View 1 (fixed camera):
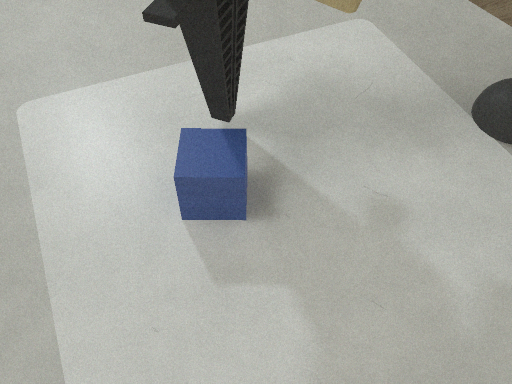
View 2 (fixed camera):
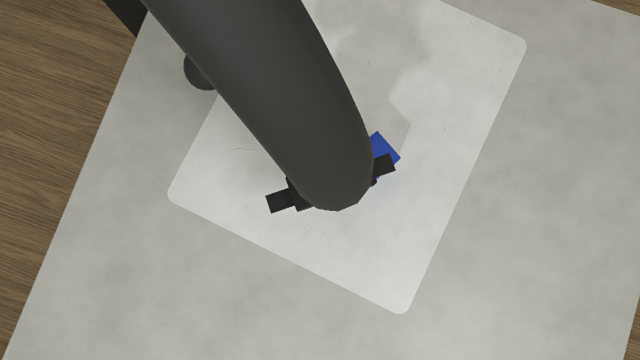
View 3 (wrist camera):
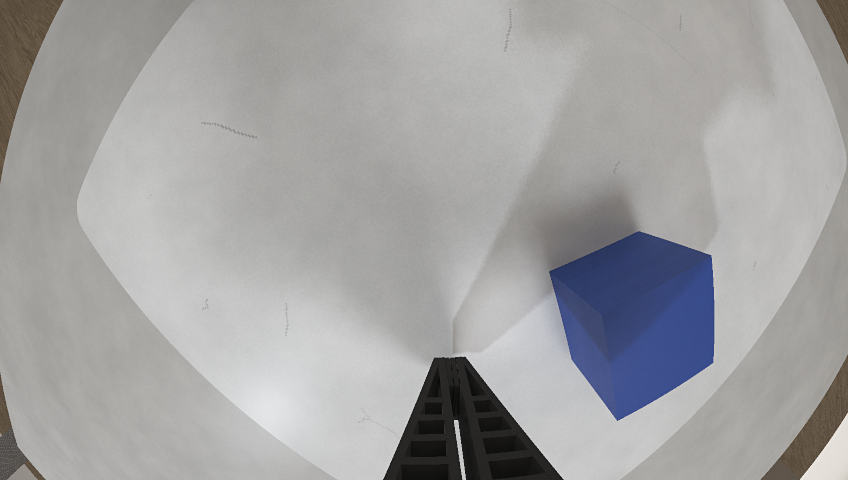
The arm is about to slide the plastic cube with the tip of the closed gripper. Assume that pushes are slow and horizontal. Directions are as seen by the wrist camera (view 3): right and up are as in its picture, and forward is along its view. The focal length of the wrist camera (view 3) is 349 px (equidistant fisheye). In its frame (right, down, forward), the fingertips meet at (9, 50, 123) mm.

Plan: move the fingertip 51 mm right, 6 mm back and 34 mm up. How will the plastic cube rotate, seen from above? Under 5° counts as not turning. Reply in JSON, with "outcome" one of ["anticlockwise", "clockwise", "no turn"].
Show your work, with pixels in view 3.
The push goes from (449, 374) to (591, 281).
In view 3, it goes mostly right.
The center of mass is at (634, 317). Projected to the push's height, it's at (620, 307).
The push's line passes above the center of mass.
Pushing right, above the center of mass, turns it clockwise.
Answer: {"outcome": "clockwise"}
